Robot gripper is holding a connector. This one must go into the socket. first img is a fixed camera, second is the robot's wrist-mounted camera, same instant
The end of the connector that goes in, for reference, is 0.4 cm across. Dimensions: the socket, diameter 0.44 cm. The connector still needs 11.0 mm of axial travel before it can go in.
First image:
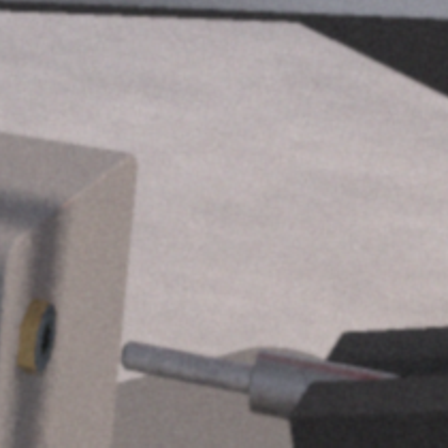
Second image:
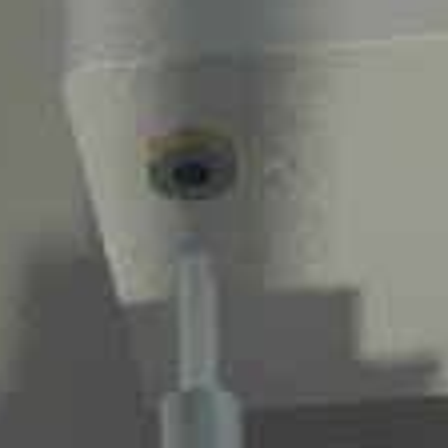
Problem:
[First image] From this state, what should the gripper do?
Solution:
It's lined up and straight, so guide it straight in.
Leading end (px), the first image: (123, 354)
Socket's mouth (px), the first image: (45, 338)
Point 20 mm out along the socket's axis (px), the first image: (189, 367)
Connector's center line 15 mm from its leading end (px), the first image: (233, 376)
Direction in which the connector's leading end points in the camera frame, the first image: [-0.92, -0.12, 0.36]
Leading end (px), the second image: (195, 258)
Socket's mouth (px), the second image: (192, 174)
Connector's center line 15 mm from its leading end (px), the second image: (199, 382)
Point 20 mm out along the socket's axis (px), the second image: (197, 332)
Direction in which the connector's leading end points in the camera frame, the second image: [-0.04, -0.92, 0.39]
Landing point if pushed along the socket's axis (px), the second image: (192, 174)
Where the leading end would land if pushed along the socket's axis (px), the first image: (45, 338)

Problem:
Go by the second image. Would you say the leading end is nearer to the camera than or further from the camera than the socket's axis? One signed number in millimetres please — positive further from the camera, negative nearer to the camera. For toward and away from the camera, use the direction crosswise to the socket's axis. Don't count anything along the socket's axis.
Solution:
0.0

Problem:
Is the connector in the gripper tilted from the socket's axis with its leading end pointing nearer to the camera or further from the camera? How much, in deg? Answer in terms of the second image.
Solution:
0.0°
